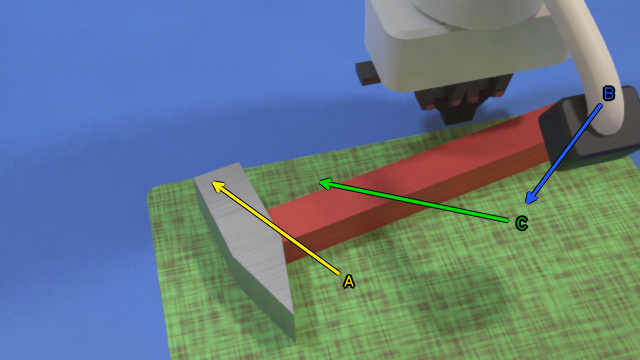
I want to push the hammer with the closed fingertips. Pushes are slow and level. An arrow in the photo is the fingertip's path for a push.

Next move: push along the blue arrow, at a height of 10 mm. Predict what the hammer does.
It slides, and turns clockwise by about 15° (seen from above).
